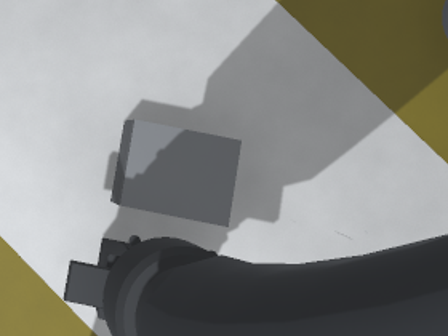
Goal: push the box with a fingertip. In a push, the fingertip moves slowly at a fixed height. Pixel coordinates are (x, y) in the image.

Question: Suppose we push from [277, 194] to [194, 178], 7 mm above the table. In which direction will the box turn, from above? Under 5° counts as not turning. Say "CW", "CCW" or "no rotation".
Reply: no rotation
